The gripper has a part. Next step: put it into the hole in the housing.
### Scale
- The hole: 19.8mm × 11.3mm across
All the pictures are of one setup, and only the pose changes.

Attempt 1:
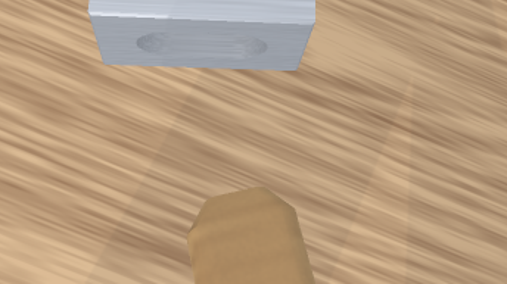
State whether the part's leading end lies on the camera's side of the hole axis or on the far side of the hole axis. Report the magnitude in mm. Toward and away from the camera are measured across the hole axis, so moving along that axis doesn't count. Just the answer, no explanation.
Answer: far side, 1 mm

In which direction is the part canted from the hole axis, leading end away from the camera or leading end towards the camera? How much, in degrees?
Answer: away, 16°

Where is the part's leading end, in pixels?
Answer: (235, 197)

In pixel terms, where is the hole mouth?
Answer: (202, 45)

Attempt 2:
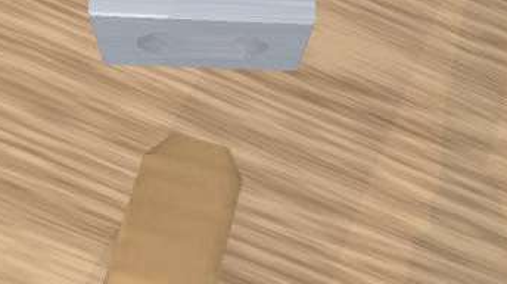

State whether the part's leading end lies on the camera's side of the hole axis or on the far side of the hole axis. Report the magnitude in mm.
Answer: far side, 6 mm

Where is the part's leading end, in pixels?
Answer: (200, 142)

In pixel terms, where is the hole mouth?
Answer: (202, 45)

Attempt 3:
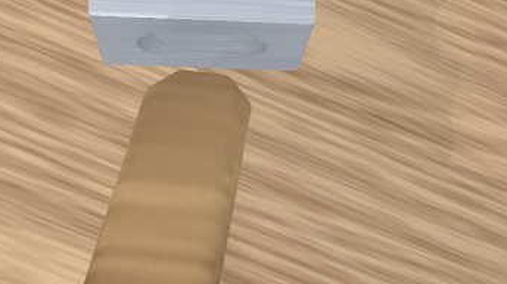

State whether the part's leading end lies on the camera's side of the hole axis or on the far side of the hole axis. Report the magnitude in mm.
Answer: camera's side, 2 mm

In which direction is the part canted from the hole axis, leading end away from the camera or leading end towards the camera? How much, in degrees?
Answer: away, 25°

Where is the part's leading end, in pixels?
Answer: (203, 81)

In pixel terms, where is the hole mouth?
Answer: (202, 45)

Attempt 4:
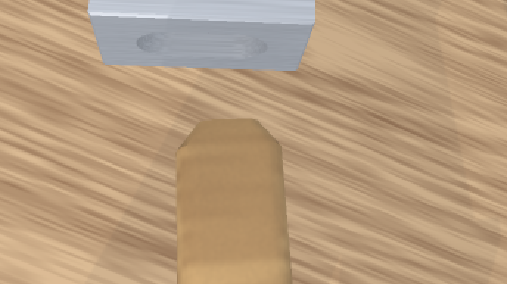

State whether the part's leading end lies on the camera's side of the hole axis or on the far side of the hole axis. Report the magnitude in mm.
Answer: far side, 2 mm

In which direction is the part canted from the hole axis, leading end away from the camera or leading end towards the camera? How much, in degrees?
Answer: away, 7°

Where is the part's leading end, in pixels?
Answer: (228, 124)

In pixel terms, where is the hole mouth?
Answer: (202, 45)

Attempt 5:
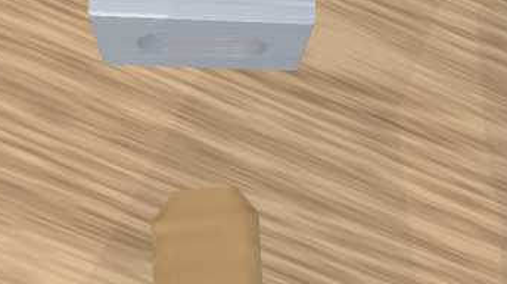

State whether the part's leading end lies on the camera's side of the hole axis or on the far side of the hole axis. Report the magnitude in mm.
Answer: far side, 6 mm

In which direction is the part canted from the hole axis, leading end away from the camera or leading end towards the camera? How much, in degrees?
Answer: towards, 7°

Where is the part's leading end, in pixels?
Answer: (205, 188)

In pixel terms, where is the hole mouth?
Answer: (202, 45)

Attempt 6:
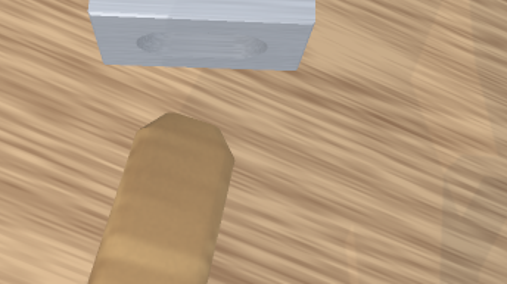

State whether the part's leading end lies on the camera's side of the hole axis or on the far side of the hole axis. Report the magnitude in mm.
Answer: far side, 6 mm

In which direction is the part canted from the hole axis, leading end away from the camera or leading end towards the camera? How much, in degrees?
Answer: away, 16°

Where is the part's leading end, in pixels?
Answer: (191, 125)

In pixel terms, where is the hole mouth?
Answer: (202, 45)

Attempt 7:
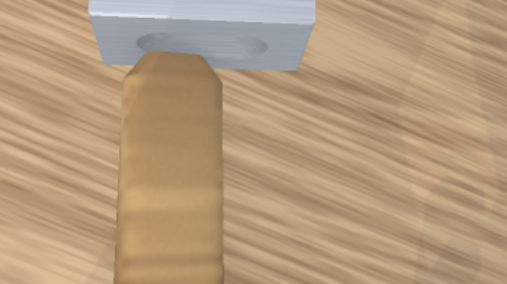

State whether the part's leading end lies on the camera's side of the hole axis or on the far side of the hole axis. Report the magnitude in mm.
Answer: far side, 4 mm

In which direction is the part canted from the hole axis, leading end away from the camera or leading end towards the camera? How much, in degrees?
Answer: towards, 1°

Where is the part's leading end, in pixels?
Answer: (173, 56)

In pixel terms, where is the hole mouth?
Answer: (202, 45)
